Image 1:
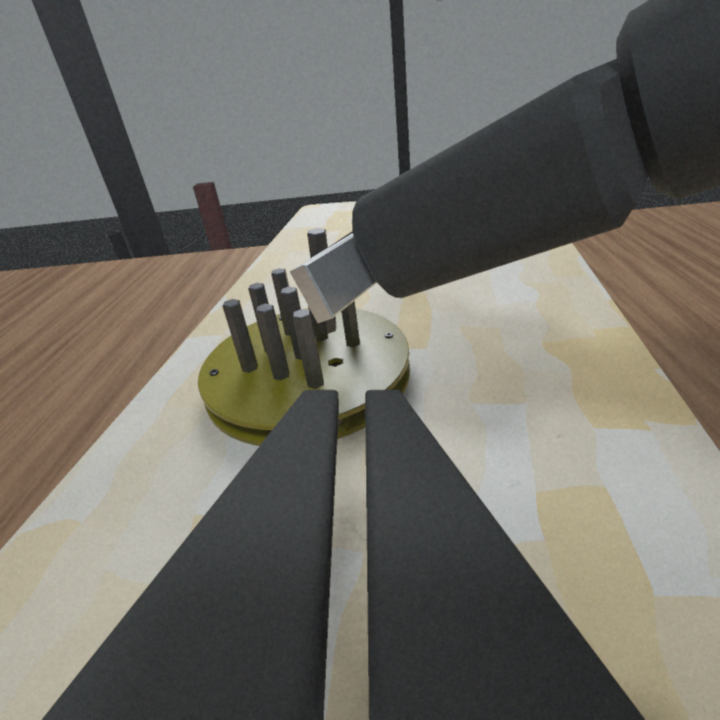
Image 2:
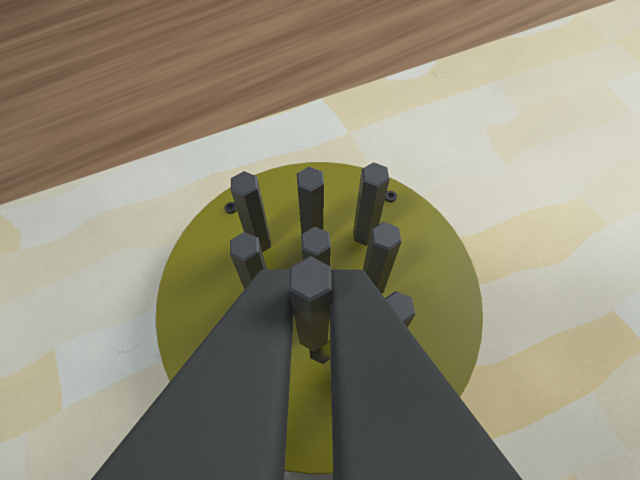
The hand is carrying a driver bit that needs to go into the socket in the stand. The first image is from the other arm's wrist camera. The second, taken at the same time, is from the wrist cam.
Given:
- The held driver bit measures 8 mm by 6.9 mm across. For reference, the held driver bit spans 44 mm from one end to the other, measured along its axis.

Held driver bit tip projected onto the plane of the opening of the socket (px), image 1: (334, 364)
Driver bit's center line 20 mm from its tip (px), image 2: (312, 315)
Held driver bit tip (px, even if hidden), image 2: (313, 336)

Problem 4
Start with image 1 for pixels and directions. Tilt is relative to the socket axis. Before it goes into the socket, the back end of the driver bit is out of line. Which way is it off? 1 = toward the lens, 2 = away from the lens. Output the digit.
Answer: 1

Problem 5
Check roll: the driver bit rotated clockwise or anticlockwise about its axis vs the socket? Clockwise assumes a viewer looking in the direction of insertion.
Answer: Clockwise

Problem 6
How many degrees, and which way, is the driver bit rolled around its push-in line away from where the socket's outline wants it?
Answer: 5° clockwise.

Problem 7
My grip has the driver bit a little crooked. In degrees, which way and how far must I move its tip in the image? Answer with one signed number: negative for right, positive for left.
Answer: -2°

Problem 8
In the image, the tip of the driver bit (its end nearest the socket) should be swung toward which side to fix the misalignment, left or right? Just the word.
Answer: right
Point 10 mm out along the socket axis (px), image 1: (332, 343)
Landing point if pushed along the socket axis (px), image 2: (314, 353)

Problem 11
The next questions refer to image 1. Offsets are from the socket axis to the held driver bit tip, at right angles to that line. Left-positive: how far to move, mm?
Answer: -0.7 mm

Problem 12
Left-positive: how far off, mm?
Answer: 0.7 mm

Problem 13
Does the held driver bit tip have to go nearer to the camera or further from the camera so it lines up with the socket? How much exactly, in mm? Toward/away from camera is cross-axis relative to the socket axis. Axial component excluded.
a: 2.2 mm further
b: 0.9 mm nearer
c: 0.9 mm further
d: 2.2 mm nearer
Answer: a

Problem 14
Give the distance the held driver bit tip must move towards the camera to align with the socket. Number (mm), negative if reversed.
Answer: -2.2
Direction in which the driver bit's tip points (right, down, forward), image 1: [0.06, 0.82, 0.57]
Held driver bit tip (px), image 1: (328, 329)
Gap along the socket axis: 18.3 mm
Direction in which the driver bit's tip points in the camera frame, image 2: [0.00, 0.42, 0.91]
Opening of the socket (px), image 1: (335, 362)
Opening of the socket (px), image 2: (321, 350)
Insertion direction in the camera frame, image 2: [0.00, 0.46, 0.89]
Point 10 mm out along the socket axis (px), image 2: (321, 341)

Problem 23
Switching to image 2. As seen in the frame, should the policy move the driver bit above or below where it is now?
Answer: Above

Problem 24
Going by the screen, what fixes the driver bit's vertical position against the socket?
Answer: Bring it higher
